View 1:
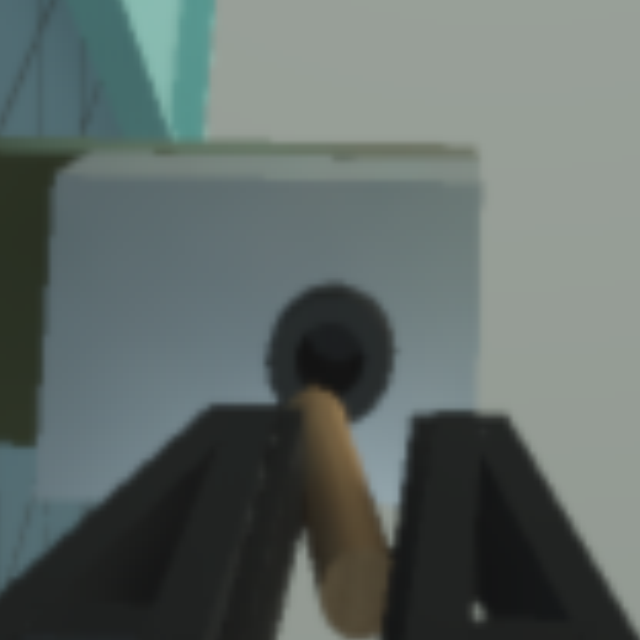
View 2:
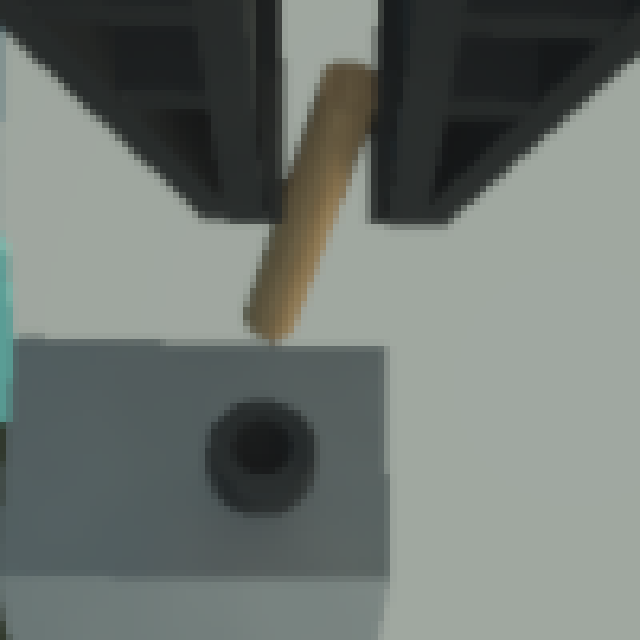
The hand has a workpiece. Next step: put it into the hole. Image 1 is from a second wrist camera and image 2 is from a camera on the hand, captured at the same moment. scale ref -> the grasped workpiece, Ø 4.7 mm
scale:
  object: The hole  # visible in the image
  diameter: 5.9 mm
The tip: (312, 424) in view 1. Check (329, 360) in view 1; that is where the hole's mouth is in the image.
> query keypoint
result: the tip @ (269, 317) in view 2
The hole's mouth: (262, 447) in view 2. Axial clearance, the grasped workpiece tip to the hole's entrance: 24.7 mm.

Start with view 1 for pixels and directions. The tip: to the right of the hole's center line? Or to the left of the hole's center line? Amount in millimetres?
0.0 mm
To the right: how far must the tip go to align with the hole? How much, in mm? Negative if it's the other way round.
0.0
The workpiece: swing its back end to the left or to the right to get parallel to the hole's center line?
left
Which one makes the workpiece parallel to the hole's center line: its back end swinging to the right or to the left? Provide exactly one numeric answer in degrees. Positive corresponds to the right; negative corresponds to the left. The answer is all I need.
-8
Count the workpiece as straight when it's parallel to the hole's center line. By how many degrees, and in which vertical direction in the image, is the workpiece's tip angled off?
2° up
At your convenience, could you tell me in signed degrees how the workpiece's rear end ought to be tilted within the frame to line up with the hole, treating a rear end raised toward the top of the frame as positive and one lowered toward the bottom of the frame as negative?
+2°
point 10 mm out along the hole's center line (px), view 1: (323, 386)
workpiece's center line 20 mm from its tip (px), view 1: (336, 507)
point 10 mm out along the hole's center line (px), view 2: (265, 399)
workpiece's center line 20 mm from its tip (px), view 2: (311, 199)
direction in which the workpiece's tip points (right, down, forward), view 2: [-0.28, 0.44, 0.85]
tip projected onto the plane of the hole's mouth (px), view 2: (262, 444)
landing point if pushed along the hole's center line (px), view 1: (329, 356)
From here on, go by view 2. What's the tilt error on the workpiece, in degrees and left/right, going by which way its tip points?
8° left
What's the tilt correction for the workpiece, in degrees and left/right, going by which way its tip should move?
8° right
